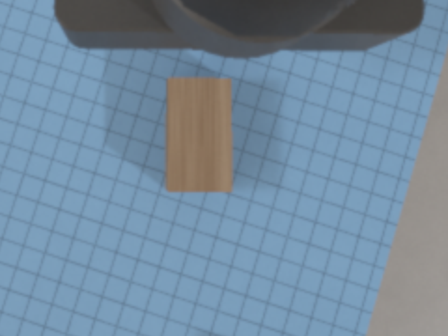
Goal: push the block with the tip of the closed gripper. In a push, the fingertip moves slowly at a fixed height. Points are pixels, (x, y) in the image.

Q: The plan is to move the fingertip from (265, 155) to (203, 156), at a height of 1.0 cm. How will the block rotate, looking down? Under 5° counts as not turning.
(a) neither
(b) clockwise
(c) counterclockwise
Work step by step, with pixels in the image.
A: In the image, it goes mostly left.
The center of mass is at (197, 134).
The push's line passes below the center of mass.
Pushing left, below the center of mass, turns it clockwise.
Answer: b
